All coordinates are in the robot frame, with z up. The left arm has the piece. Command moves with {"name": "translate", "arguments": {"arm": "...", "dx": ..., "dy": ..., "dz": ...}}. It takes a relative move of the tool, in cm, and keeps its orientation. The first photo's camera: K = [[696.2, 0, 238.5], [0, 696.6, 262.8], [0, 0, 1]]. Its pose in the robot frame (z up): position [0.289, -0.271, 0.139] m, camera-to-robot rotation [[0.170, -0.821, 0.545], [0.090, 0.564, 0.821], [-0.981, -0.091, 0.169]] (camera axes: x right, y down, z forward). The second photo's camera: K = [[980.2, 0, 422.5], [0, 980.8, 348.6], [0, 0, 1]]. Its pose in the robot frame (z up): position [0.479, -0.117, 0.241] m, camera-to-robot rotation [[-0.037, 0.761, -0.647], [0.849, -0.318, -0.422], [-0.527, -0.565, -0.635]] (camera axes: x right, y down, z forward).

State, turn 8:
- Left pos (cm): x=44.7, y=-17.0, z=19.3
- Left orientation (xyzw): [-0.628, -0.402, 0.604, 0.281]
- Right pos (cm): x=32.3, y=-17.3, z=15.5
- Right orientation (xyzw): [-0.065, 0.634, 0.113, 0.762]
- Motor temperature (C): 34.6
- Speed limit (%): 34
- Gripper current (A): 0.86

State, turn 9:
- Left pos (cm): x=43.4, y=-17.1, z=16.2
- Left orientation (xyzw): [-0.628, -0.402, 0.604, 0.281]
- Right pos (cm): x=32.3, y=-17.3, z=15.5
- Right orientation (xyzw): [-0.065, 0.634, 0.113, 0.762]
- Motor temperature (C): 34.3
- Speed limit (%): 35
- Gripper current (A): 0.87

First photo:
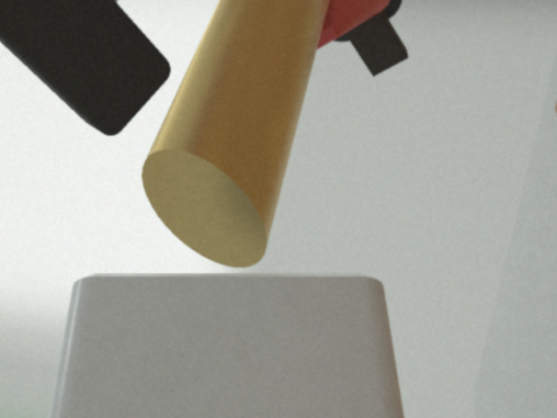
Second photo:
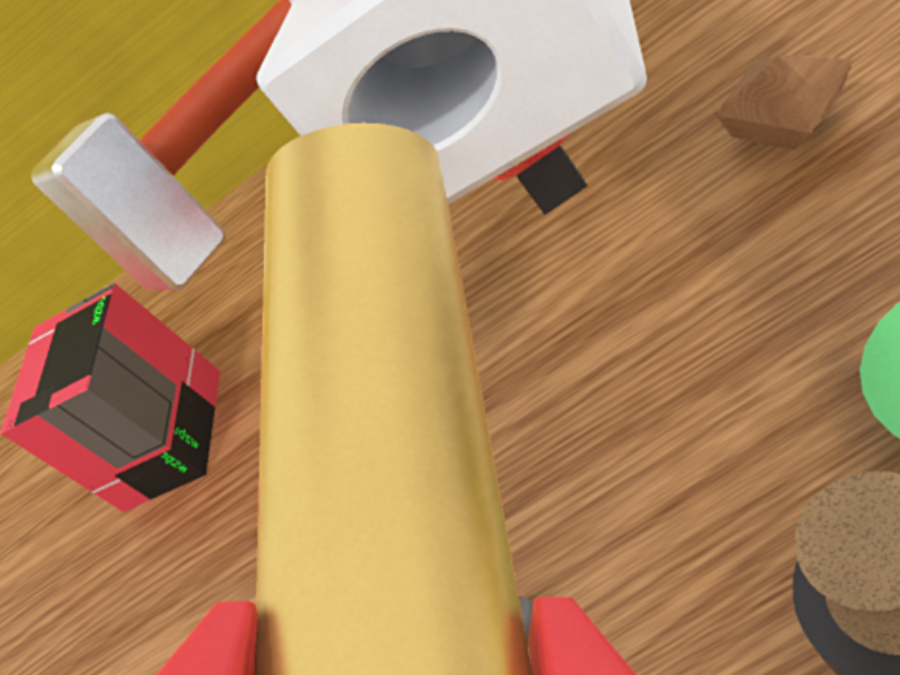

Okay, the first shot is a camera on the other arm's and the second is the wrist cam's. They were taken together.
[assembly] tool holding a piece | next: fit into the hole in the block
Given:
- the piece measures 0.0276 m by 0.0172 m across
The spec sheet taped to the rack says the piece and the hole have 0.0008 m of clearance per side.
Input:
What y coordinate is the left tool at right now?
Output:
-17.1 cm
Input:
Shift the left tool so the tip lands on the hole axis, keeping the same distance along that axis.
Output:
{"name": "translate", "arguments": {"arm": "left", "dx": 0.0, "dy": 0.9, "dz": -0.2}}
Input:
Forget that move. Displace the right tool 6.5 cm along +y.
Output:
{"name": "translate", "arguments": {"arm": "right", "dx": 0.0, "dy": 6.5, "dz": 0.0}}
